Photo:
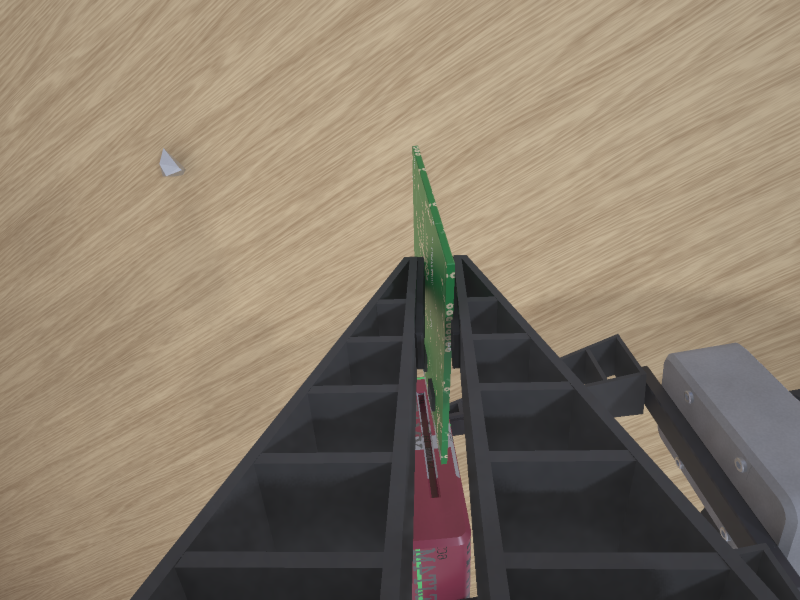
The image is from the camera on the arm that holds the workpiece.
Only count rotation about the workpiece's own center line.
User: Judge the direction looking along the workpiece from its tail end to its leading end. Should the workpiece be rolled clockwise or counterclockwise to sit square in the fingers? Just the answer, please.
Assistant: Clockwise
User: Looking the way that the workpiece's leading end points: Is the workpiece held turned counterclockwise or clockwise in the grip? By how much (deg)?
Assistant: Counterclockwise, 8 deg
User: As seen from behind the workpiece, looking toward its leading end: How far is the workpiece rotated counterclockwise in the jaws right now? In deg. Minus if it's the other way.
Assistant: +8
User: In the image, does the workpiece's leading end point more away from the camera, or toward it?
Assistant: Away
